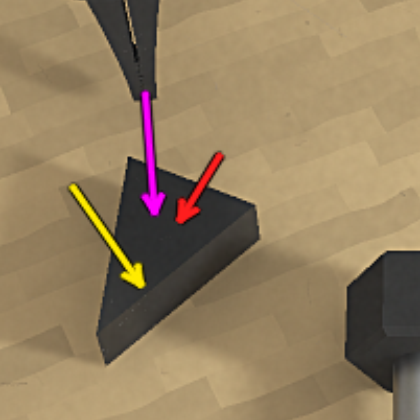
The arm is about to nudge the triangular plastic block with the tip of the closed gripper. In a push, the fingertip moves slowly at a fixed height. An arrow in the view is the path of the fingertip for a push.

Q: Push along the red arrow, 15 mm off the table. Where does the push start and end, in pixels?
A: From (219, 155) to (180, 219)

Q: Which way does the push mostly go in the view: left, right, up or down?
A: down

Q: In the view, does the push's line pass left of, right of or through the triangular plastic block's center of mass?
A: Through it

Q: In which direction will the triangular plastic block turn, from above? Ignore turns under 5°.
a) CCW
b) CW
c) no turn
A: c
